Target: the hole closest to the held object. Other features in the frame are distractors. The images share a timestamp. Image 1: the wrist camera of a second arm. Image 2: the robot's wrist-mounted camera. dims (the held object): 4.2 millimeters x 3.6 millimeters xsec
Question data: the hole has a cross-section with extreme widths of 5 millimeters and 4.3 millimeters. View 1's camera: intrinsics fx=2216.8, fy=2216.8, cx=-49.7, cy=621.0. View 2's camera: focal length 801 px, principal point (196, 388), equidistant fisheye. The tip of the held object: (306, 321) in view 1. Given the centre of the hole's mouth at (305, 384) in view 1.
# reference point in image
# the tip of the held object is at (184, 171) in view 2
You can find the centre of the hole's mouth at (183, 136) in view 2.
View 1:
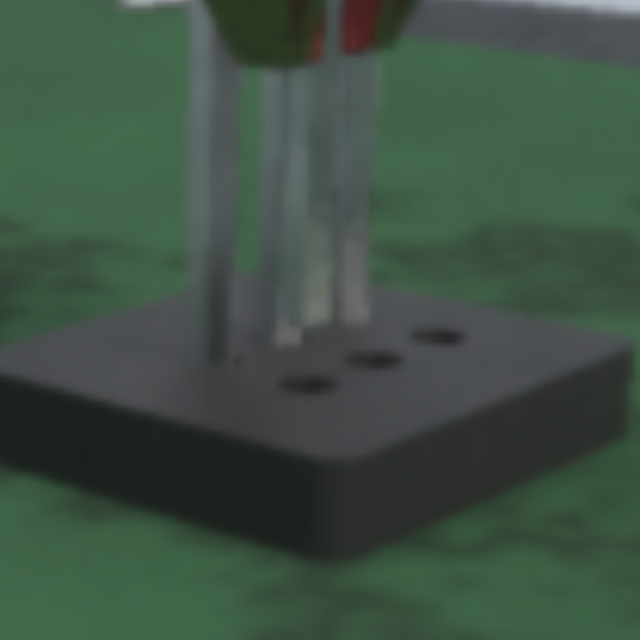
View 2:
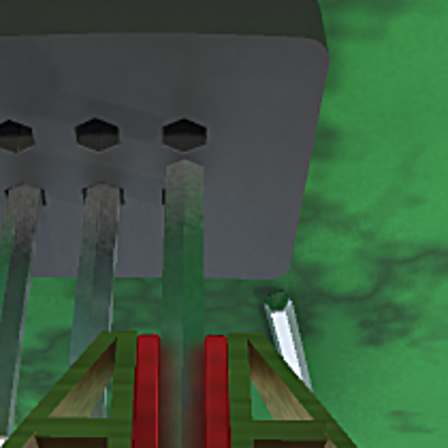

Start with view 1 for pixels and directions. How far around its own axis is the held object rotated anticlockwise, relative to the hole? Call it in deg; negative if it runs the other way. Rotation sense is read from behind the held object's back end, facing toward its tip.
0
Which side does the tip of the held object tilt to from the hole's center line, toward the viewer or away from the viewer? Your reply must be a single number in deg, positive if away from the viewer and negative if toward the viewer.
0
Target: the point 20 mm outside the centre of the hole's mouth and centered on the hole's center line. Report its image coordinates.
(316, 123)
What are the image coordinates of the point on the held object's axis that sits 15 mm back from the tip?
(312, 123)
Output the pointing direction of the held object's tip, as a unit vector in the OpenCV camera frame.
[0.03, 0.92, 0.38]
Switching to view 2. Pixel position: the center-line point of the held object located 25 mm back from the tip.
(181, 401)
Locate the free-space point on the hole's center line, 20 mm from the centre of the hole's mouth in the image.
(181, 297)
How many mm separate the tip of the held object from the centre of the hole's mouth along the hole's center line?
5.0 mm
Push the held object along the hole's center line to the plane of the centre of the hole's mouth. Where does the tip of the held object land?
(185, 136)
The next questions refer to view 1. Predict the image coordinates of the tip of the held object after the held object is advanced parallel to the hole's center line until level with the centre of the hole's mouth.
(304, 384)
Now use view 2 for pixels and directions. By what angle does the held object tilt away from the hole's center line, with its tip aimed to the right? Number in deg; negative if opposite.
0
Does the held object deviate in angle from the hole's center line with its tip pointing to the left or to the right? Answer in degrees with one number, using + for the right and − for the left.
0
